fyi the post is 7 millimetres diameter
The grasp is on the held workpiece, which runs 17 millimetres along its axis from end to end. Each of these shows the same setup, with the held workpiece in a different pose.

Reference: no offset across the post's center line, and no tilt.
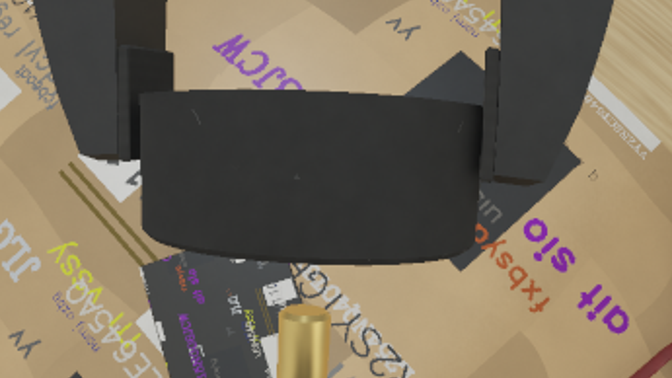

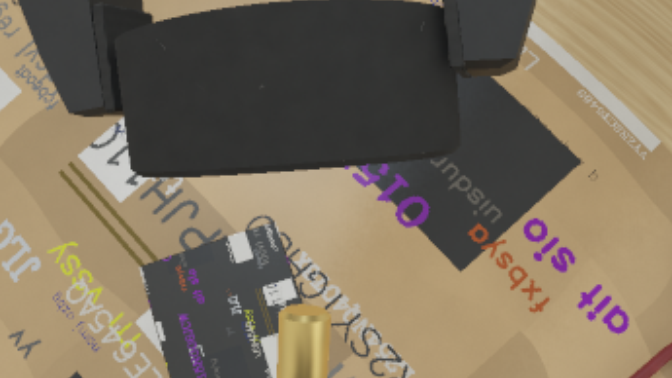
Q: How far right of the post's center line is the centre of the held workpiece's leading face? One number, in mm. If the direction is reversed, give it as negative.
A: -2
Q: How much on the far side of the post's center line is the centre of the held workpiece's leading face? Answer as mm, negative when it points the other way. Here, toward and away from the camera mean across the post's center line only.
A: 3
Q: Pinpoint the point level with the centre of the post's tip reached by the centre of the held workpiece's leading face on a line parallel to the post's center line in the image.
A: (291, 304)

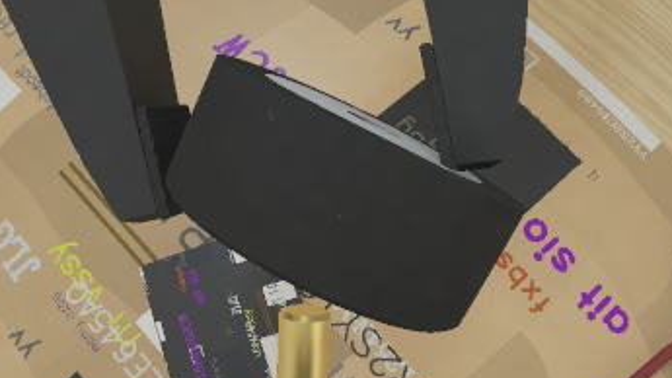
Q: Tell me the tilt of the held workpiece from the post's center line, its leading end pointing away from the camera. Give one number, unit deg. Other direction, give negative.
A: 5
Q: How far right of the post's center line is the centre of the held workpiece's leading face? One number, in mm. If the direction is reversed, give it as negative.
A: 1
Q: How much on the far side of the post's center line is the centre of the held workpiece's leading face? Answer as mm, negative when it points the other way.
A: 1
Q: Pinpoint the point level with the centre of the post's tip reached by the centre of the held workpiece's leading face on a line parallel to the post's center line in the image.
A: (313, 308)

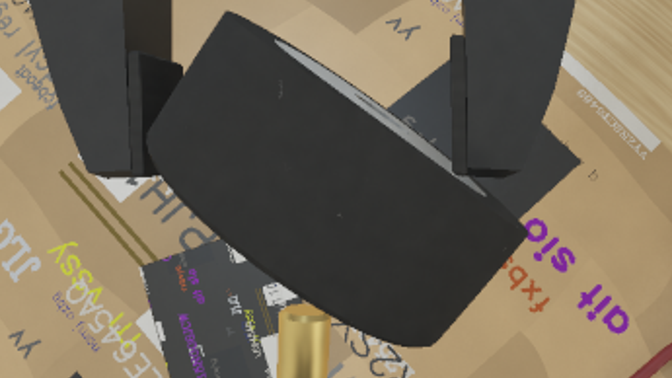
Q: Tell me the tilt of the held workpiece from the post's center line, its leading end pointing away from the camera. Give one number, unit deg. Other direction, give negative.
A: 7
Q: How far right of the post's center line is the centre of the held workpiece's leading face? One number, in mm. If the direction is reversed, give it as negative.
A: -1
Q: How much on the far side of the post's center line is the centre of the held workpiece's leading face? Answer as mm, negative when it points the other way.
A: -6
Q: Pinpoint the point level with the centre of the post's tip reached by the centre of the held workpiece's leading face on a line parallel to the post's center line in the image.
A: (293, 322)

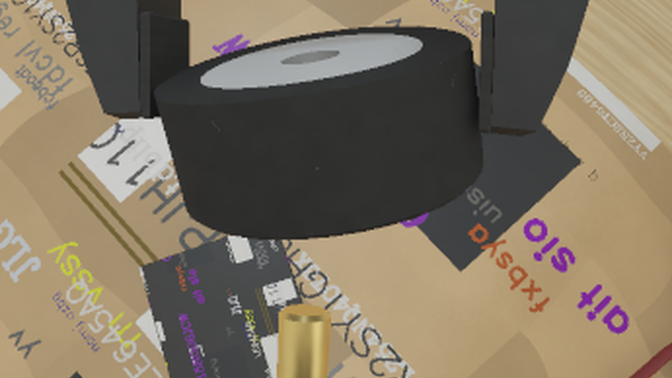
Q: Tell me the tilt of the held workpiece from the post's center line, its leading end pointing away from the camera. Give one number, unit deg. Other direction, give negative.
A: 15
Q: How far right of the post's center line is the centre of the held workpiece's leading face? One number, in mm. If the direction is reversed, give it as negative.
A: 3
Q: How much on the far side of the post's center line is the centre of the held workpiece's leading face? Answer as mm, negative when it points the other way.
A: 11
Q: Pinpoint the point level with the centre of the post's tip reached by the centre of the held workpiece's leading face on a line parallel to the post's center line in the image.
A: (327, 291)

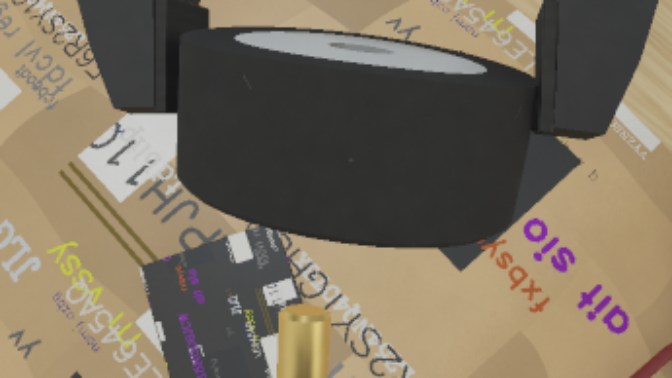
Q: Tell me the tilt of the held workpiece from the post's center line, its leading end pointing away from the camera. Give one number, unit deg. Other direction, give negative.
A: 12
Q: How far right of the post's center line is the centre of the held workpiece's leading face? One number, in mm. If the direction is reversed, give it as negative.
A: 5
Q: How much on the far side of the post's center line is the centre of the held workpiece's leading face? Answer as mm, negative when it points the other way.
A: 0
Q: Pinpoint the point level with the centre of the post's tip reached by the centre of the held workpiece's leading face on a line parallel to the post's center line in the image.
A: (339, 312)

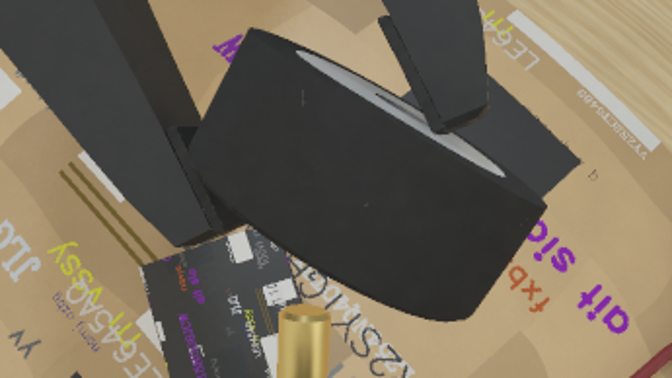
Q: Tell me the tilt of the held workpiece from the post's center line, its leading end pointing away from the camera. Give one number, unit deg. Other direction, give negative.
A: 8
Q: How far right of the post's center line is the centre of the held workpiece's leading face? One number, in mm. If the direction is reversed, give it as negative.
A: 3
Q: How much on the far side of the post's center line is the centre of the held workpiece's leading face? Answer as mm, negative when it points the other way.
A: 2
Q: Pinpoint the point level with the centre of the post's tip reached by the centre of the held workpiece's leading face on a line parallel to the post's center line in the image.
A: (330, 308)

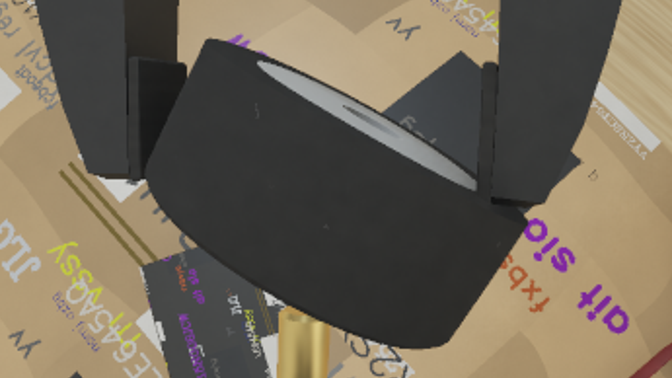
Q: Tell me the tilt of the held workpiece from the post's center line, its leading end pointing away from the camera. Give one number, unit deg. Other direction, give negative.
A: 8
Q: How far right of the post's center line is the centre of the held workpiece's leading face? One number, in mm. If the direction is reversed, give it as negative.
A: -1
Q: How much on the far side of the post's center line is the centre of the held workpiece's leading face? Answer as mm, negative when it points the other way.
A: -4
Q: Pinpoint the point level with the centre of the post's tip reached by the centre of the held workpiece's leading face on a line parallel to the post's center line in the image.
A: (299, 319)
